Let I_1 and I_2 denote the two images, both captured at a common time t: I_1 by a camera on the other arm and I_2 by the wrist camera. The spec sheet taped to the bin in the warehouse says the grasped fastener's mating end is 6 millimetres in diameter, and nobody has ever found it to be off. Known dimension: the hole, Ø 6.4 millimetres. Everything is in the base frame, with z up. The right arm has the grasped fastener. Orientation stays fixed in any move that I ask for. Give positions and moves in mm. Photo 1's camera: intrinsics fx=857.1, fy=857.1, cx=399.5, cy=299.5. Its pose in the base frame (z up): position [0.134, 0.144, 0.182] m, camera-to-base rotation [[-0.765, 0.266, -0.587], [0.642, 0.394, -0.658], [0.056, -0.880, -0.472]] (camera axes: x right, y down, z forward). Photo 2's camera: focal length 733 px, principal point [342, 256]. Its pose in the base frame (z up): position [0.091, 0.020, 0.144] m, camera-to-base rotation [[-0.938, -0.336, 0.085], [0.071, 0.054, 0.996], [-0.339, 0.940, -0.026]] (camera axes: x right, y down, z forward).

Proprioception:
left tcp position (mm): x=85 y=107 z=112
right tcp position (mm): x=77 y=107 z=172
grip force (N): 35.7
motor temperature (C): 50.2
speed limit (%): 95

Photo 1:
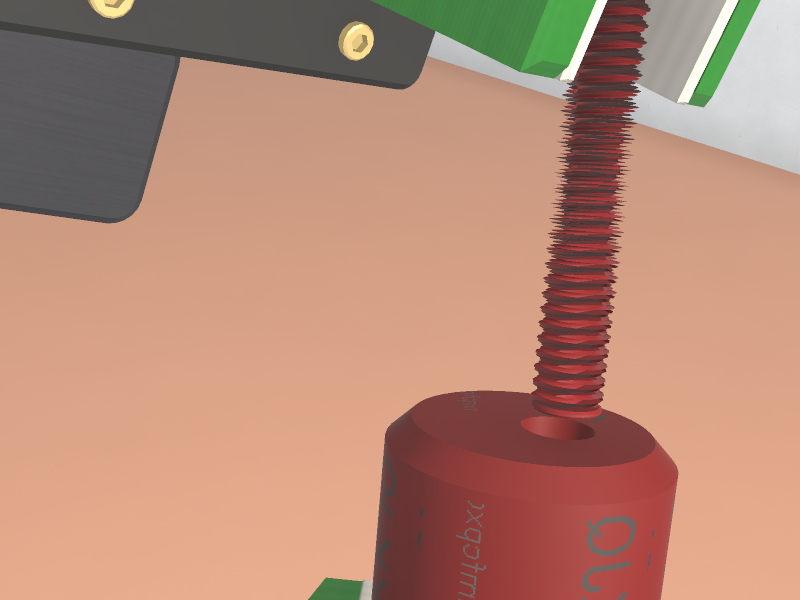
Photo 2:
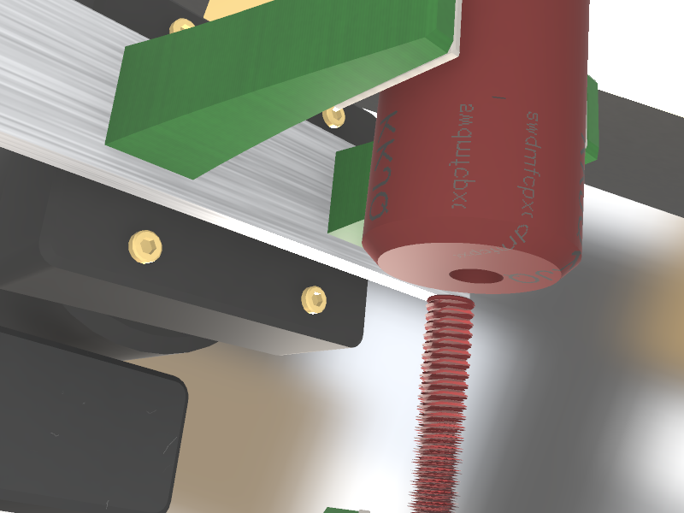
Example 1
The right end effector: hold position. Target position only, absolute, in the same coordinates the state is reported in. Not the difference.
x=77 y=107 z=172
